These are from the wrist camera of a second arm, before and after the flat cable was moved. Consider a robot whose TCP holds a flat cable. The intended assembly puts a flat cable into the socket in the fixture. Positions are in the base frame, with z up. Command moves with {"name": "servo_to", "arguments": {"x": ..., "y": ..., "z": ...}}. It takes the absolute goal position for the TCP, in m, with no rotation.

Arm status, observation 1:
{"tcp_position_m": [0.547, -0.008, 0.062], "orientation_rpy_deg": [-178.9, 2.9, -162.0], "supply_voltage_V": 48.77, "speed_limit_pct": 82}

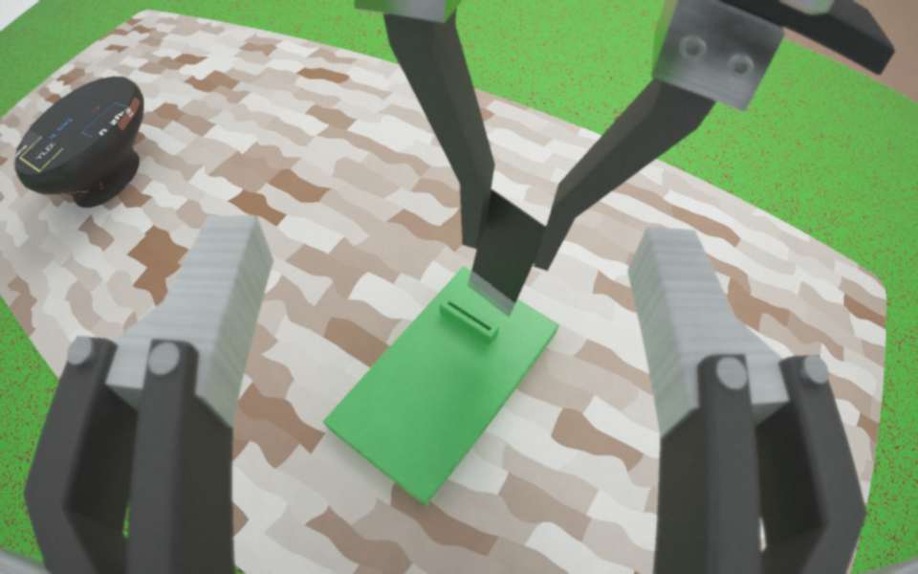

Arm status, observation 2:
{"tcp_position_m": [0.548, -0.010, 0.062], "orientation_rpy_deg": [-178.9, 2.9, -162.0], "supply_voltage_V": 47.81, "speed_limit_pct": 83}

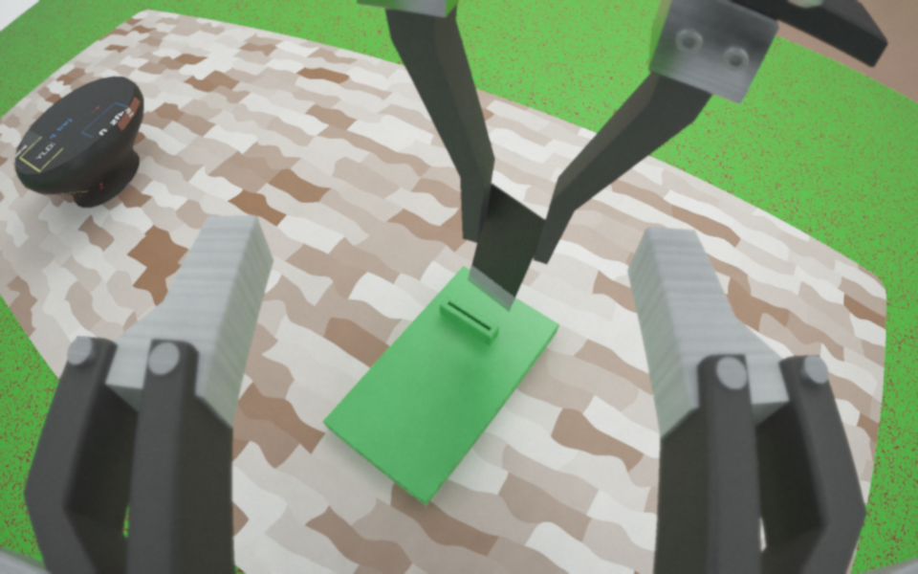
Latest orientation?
[-178.9, 2.9, -162.0]
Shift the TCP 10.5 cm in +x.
{"name": "servo_to", "arguments": {"x": 0.653, "y": -0.010, "z": 0.062}}
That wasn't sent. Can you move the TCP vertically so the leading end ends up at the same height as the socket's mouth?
{"name": "servo_to", "arguments": {"x": 0.548, "y": -0.010, "z": 0.050}}
